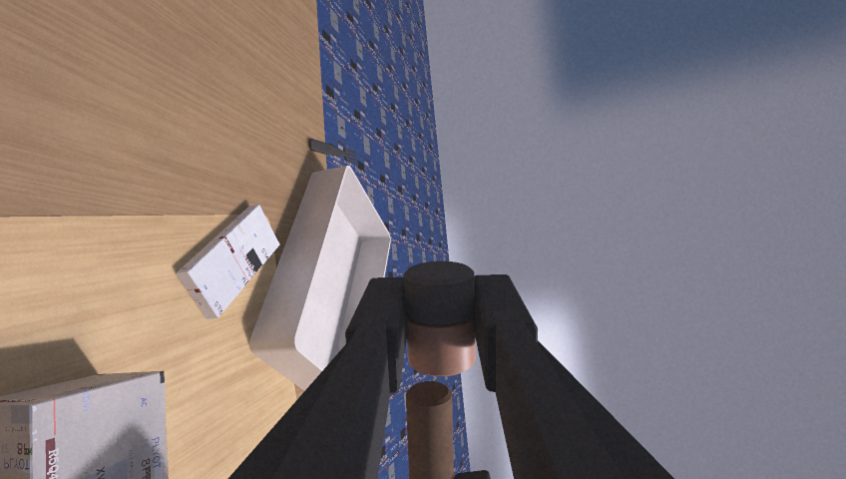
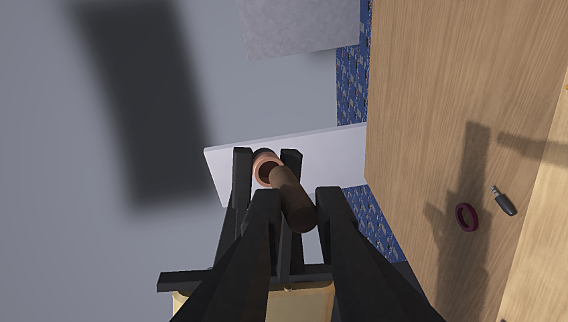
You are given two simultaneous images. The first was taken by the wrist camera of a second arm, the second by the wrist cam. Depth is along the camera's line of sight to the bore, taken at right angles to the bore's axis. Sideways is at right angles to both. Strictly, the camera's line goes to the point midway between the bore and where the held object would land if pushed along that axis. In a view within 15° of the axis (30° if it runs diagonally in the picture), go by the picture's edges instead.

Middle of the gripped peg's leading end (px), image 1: (428, 390)
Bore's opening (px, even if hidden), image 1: (441, 359)
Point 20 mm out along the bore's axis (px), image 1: (443, 426)
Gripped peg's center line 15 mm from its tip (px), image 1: (430, 441)
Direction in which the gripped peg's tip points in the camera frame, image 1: [-0.03, -0.99, -0.17]
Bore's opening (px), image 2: (270, 172)
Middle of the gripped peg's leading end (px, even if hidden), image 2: (280, 176)
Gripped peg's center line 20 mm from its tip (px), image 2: (289, 192)
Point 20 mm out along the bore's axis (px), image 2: (276, 184)
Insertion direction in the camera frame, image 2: [-0.21, -0.25, 0.95]
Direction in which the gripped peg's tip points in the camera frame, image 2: [-0.21, -0.31, 0.93]
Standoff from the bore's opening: 9.8 mm
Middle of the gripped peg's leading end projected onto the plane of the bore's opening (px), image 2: (276, 170)
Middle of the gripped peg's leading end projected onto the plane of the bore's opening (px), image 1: (427, 357)
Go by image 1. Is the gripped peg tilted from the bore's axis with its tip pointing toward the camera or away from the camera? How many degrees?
4° away
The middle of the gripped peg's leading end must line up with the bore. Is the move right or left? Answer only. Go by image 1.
Right
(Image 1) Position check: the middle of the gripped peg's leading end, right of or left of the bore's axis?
Left
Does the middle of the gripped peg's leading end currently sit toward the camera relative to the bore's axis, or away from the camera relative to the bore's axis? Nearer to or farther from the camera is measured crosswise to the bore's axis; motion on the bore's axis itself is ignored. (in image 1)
Away
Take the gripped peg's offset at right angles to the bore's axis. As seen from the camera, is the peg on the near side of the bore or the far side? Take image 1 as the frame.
far
